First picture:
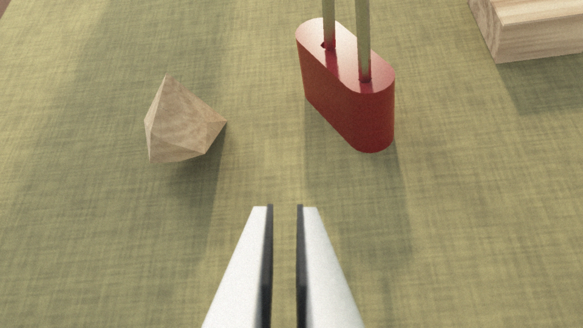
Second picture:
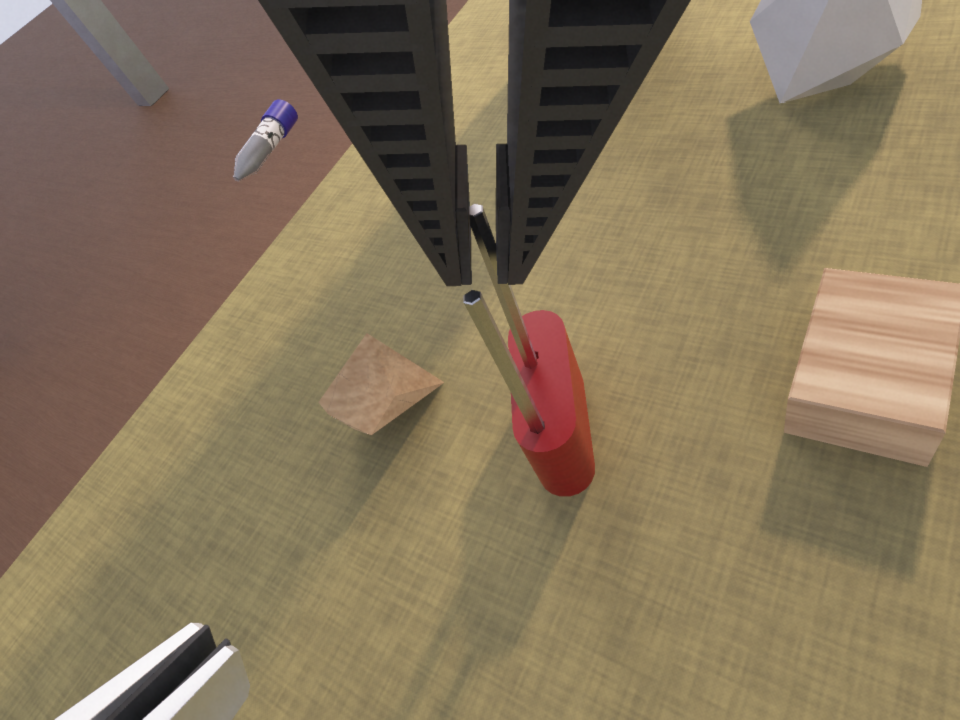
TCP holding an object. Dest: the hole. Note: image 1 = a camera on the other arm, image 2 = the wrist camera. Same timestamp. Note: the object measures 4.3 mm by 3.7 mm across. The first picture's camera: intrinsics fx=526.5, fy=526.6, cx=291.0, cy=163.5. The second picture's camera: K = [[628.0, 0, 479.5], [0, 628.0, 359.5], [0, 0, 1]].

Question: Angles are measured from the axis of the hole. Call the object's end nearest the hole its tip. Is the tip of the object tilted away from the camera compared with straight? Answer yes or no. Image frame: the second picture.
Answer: yes
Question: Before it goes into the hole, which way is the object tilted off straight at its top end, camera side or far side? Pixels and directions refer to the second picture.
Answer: Camera side
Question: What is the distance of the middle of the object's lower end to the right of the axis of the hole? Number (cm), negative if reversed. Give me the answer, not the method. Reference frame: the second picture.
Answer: -0.10
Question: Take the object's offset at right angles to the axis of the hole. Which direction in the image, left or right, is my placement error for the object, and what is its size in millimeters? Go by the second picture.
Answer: Left, 1.0 mm
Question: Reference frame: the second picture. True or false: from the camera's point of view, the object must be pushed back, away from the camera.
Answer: True
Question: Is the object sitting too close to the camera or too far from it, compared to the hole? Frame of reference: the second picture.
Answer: Too close
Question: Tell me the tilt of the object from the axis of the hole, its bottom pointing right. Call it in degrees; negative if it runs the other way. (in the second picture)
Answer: -2
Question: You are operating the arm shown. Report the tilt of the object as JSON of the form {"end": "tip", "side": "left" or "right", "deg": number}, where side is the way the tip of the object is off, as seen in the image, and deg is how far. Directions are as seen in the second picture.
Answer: {"end": "tip", "side": "left", "deg": 2}
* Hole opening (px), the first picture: [326, 44]
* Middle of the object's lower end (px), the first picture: [330, 48]
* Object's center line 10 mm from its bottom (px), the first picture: [329, 25]
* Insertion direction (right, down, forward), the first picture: [0.14, 0.63, 0.76]
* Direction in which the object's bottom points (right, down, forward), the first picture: [0.09, 0.64, 0.76]
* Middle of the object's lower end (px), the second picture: [531, 363]
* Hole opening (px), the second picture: [531, 356]
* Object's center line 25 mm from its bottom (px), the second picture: [512, 312]
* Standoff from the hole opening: 0.02 cm
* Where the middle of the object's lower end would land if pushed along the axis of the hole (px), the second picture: [531, 363]
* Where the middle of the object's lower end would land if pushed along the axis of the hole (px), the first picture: [330, 48]
